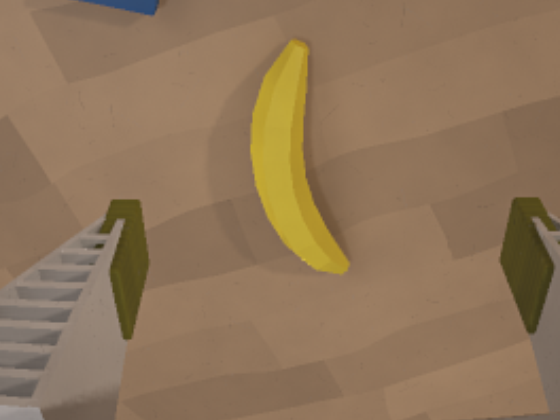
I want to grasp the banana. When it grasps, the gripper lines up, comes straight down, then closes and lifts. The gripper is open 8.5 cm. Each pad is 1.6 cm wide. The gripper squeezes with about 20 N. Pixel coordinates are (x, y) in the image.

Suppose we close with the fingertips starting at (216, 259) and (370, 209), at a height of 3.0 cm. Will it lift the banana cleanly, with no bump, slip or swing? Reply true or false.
false
